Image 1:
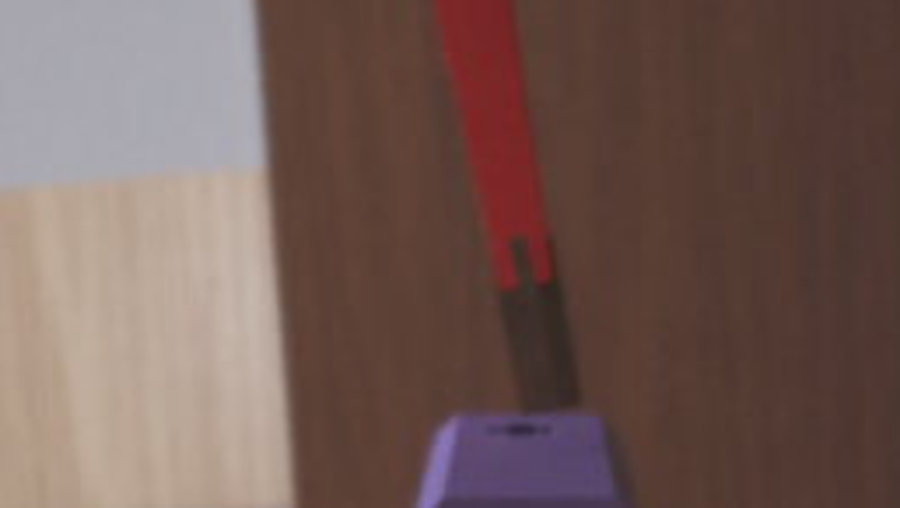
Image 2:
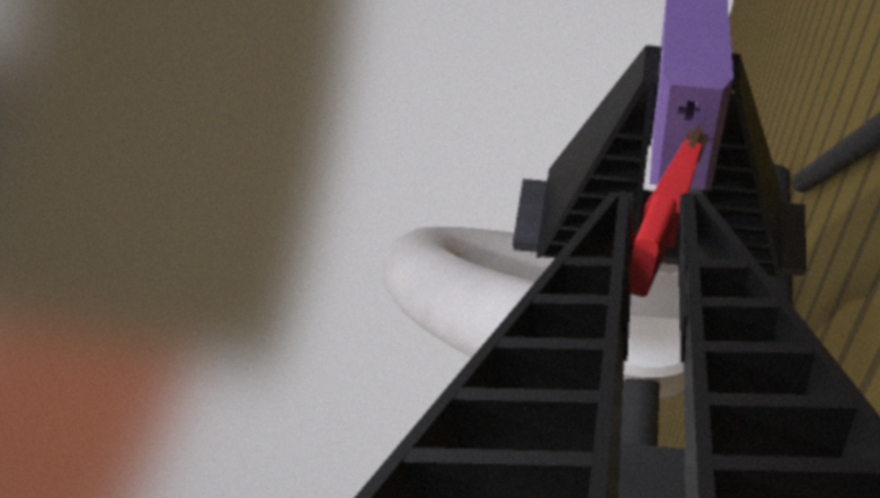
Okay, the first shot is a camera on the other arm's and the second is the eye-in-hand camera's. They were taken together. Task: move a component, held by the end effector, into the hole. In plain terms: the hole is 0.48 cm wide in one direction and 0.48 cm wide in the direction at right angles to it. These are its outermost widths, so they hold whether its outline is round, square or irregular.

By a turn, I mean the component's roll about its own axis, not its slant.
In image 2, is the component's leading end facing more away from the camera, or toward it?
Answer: Away

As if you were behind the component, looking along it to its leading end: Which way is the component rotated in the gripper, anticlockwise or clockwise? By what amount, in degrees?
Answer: 10 deg clockwise

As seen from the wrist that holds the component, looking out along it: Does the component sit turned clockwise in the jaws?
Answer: Yes
